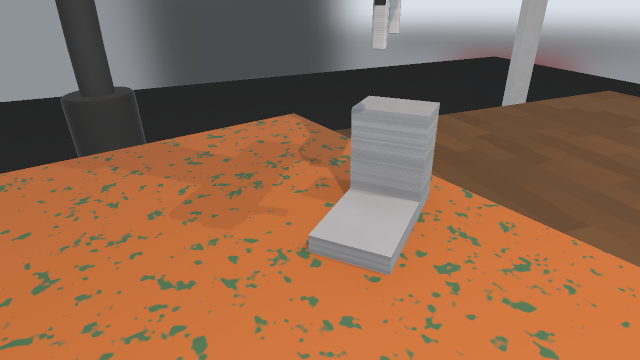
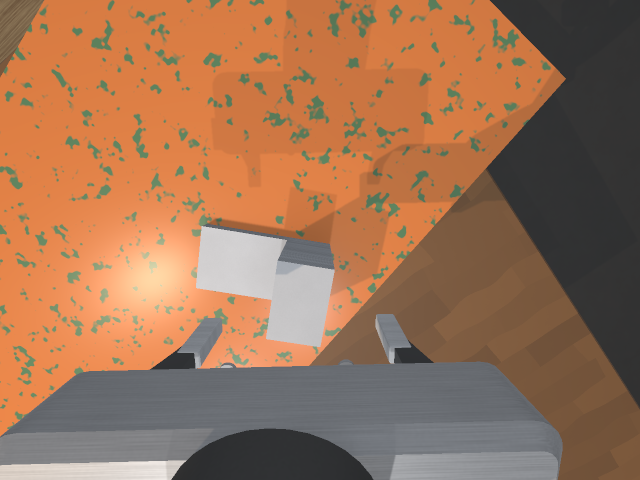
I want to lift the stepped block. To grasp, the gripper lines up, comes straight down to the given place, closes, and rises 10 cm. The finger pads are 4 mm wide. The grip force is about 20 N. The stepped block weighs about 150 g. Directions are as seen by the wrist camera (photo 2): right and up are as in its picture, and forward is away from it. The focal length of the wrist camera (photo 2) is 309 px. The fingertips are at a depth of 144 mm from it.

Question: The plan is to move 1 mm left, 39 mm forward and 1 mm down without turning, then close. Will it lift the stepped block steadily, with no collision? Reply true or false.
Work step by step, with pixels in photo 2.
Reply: Open fingertips: (241, 308) and (361, 305)
Their height above the table: 75 mm
Way in: clear.
Between the pads: nothing. They close 3 mm short of it.
Answer: false
